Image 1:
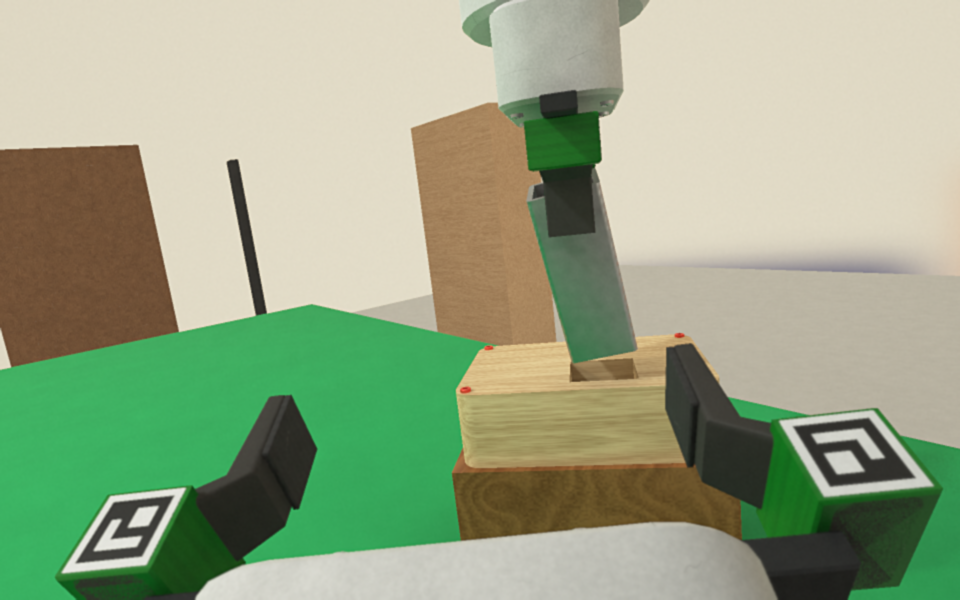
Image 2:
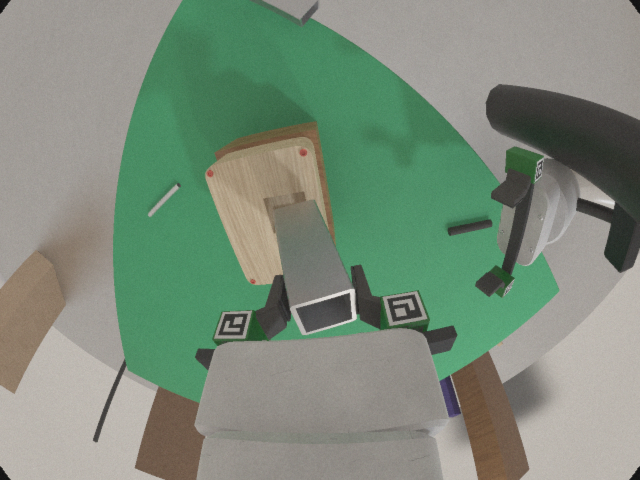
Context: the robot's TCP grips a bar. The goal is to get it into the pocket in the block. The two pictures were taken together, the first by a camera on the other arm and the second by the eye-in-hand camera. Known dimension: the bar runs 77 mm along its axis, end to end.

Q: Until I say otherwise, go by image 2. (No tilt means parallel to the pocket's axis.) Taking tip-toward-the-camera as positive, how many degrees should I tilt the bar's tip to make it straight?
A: -3 degrees

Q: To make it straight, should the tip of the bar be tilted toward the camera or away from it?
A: The tip should be tilted 3° away from the camera.

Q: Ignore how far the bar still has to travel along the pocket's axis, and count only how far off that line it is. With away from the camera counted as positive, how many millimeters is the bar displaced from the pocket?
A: -4.2 mm

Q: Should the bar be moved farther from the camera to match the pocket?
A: Yes

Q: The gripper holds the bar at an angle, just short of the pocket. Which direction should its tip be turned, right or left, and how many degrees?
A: Right, 15 degrees

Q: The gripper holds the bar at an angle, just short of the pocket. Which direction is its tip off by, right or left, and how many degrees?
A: Left, 15 degrees

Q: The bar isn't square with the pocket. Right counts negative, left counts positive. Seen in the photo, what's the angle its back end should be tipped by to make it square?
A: 15°

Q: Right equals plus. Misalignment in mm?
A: 8.4 mm
